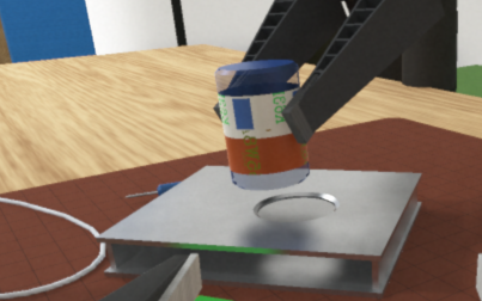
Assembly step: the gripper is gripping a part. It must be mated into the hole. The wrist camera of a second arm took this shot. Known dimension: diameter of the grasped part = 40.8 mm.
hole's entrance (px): [296, 206]
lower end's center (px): [271, 179]
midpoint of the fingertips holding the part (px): [258, 126]
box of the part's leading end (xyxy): [236, 169, 306, 190]
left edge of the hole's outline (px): [257, 209]
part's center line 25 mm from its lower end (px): [265, 132]
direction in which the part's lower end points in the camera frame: [0.07, 0.92, 0.39]
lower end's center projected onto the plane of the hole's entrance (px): [274, 206]
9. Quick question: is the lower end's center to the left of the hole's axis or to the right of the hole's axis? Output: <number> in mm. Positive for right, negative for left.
-11.7
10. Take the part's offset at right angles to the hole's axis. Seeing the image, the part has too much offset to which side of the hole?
The left
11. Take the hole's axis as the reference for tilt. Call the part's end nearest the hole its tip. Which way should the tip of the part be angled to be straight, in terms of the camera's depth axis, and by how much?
Away from the camera, 2°
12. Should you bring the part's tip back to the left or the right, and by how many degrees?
The left, 2°
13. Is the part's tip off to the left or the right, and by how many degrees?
The right, 2°
